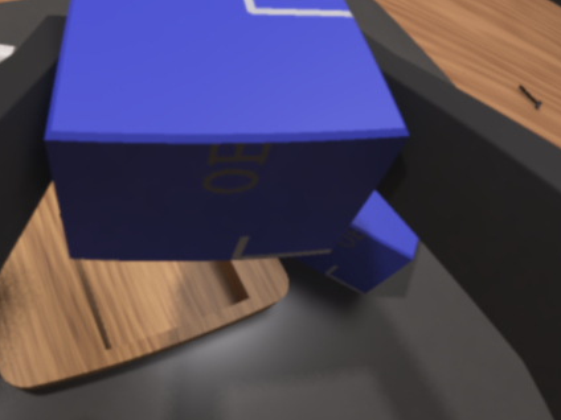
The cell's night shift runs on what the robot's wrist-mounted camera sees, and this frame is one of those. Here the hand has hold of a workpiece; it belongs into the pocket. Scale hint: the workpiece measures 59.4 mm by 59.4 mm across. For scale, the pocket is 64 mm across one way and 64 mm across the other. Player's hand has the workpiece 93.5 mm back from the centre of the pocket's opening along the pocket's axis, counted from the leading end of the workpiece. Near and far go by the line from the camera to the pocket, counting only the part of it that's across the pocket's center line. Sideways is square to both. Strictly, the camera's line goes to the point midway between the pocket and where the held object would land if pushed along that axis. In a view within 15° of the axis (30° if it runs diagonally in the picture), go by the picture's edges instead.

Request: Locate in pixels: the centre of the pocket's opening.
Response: x=152, y=258
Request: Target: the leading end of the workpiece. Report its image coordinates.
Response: x=195, y=158
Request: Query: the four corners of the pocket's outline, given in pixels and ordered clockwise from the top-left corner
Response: x=58, y=214, x=190, y=179, x=249, y=298, x=105, y=350
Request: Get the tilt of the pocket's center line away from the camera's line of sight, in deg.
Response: 23 degrees
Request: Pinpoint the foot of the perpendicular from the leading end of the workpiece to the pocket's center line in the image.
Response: x=204, y=133
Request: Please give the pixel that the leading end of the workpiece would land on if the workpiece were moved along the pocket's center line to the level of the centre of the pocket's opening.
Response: x=146, y=276
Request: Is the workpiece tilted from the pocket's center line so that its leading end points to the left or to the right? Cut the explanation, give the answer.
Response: right
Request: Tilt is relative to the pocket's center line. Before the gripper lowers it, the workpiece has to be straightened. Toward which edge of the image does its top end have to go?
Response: Right
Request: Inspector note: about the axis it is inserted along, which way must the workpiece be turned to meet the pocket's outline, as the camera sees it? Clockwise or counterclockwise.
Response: counterclockwise
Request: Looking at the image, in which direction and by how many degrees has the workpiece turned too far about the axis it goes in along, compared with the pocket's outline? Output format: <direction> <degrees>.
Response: clockwise 22
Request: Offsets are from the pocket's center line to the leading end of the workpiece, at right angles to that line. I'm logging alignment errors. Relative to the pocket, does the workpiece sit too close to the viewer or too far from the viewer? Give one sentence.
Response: It sits too close to the viewer.
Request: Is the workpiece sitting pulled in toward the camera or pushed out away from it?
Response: Pulled in toward the camera, 8.7 mm.
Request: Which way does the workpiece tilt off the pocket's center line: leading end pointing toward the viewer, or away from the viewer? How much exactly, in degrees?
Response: toward, 1 degree
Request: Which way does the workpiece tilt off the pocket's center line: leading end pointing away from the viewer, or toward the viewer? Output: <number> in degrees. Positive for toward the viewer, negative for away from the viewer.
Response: 1
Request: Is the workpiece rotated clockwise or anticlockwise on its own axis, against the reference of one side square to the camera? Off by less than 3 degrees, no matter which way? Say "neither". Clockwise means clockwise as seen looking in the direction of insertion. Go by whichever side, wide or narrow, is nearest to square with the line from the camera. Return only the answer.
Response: anticlockwise
